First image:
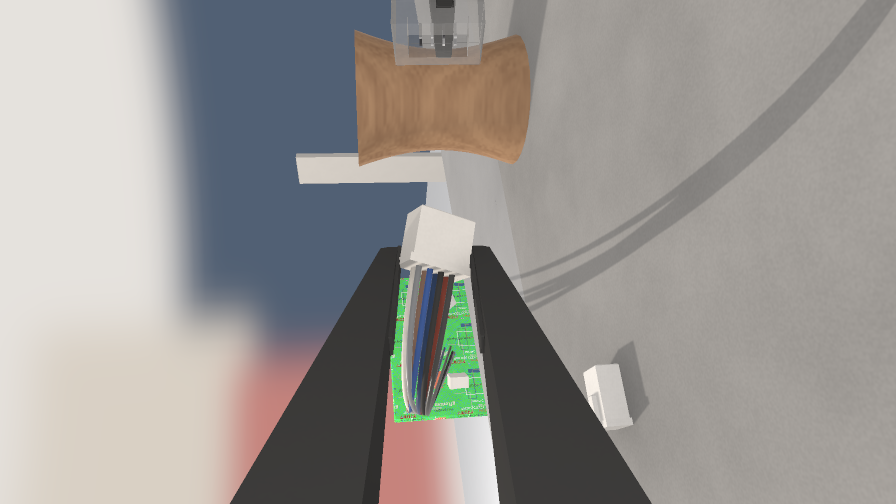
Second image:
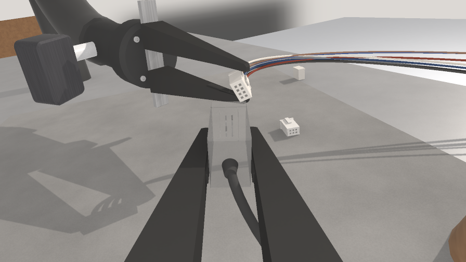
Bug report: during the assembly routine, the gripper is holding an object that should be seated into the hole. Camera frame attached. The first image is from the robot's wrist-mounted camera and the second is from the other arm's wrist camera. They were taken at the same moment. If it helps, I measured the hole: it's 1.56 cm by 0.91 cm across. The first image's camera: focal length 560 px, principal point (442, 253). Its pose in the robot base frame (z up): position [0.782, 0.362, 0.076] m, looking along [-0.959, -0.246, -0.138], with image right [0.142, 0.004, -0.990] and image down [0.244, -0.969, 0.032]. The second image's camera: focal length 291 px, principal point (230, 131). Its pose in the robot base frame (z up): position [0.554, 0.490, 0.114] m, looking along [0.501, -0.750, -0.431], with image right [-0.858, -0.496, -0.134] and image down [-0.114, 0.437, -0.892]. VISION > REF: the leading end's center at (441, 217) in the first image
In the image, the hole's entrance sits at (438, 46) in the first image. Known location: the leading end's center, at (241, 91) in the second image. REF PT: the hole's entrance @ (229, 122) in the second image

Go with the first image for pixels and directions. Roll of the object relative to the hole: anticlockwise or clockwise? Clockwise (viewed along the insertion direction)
Clockwise
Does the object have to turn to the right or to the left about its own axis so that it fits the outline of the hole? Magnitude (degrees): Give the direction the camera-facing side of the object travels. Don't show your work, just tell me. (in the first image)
27° left
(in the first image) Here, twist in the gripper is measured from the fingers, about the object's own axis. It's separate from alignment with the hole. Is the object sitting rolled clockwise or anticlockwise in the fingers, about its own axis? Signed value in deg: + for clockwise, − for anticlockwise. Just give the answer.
27
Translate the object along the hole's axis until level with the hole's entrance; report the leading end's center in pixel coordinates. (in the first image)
(438, 65)
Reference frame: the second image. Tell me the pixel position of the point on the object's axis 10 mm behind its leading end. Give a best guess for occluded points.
(240, 83)
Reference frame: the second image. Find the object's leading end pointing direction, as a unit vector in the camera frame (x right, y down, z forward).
[0.03, 0.62, -0.79]
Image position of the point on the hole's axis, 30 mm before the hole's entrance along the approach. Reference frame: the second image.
(228, 99)
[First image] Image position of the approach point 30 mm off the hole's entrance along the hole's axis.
(440, 151)
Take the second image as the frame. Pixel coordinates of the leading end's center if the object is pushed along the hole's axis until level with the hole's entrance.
(245, 122)
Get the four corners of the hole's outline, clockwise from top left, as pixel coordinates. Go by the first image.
(407, 35), (469, 34), (467, 56), (408, 57)
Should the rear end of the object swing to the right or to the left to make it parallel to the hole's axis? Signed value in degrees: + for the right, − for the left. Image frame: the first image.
9
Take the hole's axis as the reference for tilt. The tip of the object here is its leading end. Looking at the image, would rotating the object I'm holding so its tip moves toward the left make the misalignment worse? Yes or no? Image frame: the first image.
No
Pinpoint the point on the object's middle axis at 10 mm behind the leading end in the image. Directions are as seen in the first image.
(435, 254)
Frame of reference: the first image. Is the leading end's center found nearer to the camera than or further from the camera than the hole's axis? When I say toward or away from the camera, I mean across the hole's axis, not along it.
Further
